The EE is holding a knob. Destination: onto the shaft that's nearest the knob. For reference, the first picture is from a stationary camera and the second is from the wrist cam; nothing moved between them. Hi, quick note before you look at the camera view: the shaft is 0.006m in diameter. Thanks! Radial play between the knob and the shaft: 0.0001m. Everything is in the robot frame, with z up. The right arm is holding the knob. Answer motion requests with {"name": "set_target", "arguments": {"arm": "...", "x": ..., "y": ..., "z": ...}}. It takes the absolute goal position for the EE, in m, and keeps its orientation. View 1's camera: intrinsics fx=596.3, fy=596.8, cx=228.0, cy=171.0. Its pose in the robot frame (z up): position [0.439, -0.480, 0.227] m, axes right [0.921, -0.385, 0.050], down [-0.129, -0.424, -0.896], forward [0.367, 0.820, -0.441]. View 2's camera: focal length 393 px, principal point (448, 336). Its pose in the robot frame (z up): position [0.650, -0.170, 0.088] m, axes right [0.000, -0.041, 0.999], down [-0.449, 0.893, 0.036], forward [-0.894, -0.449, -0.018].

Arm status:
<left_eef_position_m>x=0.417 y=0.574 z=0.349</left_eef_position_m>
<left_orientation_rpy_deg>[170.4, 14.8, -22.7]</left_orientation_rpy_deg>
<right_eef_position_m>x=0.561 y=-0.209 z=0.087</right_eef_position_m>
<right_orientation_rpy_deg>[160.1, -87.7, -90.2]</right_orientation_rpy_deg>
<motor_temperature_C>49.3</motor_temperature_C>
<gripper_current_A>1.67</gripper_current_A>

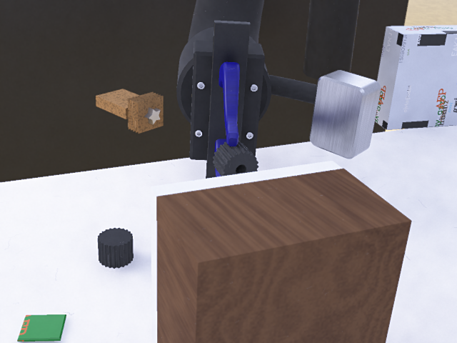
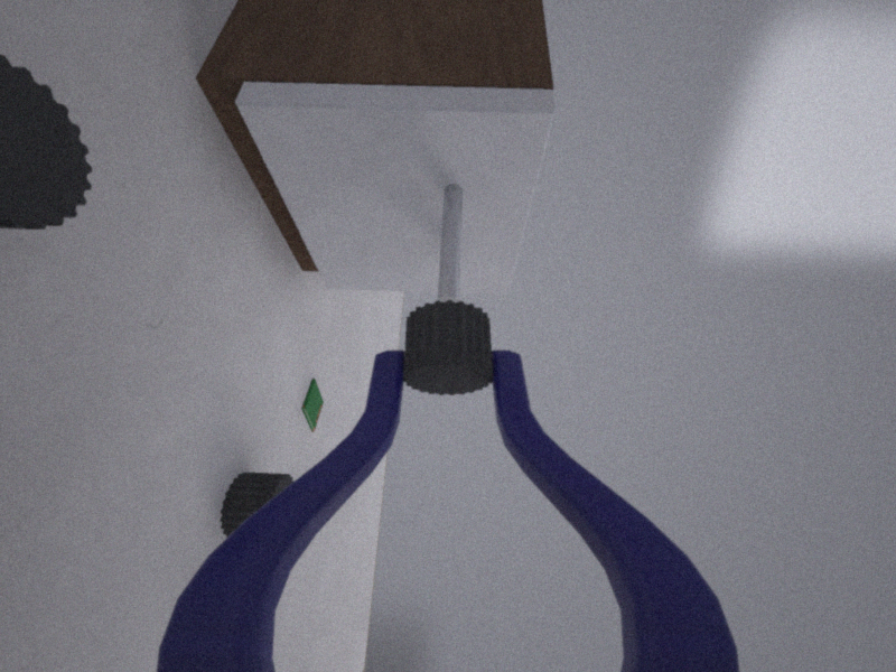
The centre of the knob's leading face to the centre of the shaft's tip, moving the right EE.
{"name": "set_target", "arguments": {"arm": "right", "x": 0.556, "y": -0.218, "z": 0.087}}
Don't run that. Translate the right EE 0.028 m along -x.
{"name": "set_target", "arguments": {"arm": "right", "x": 0.533, "y": -0.209, "z": 0.087}}
